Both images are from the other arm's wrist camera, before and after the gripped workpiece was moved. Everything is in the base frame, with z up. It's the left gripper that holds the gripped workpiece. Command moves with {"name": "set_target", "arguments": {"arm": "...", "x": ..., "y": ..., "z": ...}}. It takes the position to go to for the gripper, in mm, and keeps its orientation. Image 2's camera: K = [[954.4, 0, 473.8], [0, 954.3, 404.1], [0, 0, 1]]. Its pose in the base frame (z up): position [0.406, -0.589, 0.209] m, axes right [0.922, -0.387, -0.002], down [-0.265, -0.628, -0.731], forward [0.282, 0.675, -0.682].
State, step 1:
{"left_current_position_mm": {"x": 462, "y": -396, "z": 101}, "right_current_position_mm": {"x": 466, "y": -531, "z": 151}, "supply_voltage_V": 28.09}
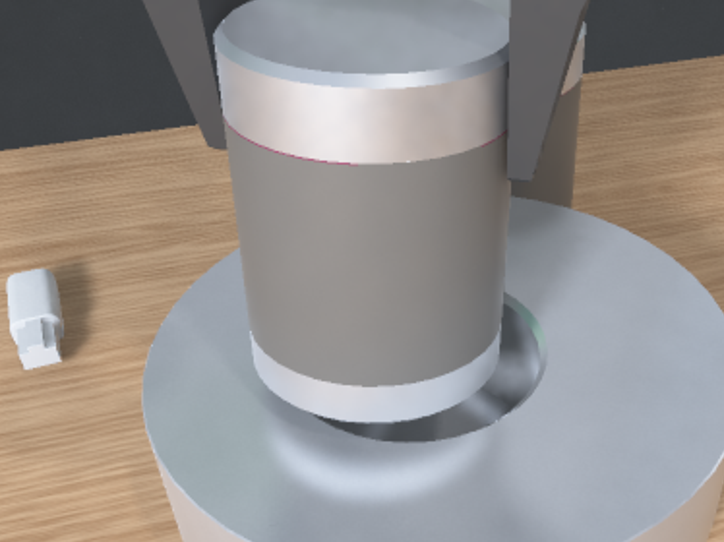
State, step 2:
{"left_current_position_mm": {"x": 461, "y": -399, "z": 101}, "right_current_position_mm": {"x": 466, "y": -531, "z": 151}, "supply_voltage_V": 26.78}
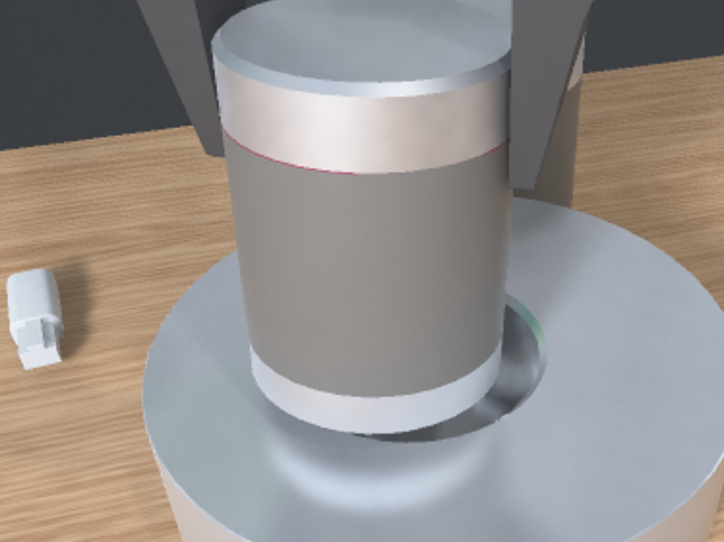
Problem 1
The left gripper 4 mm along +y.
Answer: {"name": "set_target", "arguments": {"arm": "left", "x": 461, "y": -395, "z": 101}}
